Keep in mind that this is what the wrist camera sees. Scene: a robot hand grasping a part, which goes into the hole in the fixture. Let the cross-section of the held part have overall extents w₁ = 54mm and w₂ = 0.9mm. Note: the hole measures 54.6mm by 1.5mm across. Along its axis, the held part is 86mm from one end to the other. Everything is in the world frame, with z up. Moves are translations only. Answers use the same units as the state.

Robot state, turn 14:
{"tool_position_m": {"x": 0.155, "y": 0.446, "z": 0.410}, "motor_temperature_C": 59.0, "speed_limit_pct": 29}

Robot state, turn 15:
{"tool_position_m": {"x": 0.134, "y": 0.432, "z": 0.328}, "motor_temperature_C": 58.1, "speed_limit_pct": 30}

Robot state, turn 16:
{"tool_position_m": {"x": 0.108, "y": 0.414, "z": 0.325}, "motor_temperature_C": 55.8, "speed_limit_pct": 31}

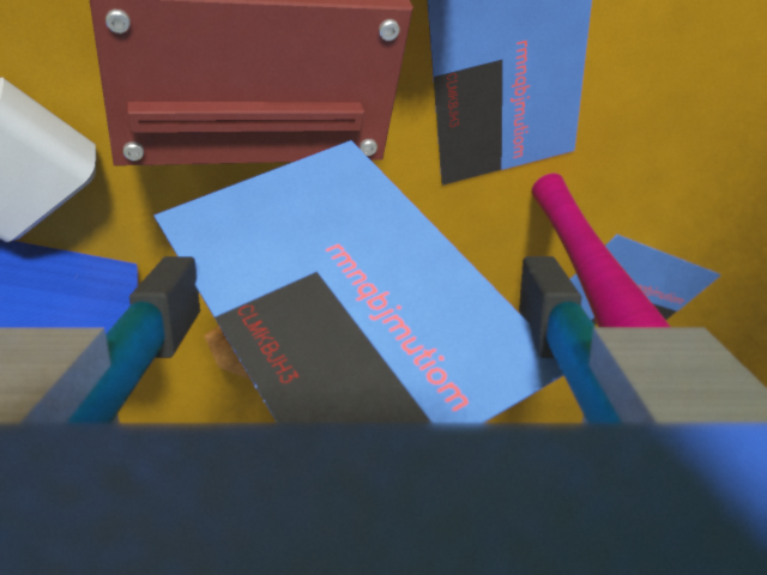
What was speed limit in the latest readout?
31%
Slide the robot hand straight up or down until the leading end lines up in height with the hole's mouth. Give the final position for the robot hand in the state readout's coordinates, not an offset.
{"x": 0.108, "y": 0.414, "z": 0.312}
